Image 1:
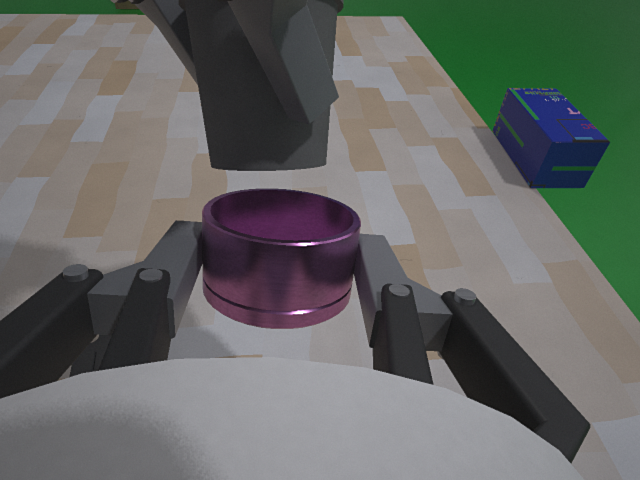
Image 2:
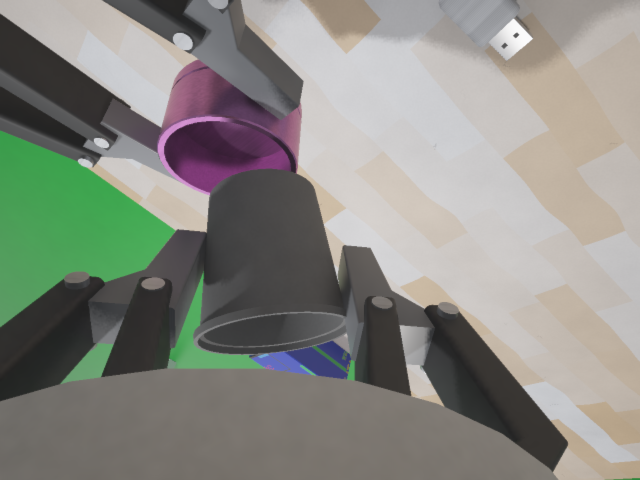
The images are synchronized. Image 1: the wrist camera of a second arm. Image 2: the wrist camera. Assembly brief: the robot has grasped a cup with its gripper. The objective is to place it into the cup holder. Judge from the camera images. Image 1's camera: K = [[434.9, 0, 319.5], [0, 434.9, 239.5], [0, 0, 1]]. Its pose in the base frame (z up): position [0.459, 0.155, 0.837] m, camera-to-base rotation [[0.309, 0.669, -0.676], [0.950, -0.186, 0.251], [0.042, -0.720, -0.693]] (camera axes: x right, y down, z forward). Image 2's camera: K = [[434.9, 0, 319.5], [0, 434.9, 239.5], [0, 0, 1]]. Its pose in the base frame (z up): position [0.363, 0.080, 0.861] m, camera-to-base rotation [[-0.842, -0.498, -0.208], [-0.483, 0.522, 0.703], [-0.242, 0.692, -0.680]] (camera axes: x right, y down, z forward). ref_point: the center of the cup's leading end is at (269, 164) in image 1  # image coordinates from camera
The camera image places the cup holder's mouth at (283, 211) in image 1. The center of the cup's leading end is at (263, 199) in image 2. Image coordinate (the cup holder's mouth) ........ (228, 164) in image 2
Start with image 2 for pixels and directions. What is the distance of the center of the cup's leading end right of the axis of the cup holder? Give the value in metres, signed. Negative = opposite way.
0.012
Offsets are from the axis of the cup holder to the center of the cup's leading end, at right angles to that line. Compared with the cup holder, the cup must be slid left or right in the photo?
Left
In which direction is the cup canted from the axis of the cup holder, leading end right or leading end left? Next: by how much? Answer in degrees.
Left, 10 deg
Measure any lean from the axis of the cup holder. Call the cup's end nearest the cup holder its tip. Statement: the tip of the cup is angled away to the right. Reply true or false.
false
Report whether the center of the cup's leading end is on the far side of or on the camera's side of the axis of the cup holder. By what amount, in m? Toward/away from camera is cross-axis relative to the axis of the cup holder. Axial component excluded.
Far side, 0.001 m
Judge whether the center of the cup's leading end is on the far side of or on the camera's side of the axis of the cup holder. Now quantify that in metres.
Far side, 0.001 m
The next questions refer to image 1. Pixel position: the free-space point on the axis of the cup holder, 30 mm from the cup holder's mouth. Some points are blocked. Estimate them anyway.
(291, 96)
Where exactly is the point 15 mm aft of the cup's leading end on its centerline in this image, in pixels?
(267, 109)
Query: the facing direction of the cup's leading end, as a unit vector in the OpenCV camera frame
[0.01, 0.96, 0.26]
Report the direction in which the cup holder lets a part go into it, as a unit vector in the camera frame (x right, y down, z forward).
[-0.10, 0.91, 0.39]
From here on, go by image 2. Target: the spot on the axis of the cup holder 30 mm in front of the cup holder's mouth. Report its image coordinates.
(214, 252)
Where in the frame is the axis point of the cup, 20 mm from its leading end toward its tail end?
(268, 259)
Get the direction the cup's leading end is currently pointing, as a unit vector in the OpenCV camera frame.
[-0.13, -0.89, 0.43]
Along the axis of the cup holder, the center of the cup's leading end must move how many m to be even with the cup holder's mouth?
0.010 m
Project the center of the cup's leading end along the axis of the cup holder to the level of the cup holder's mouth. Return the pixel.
(266, 173)
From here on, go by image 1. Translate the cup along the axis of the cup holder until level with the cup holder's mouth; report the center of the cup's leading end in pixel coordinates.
(267, 197)
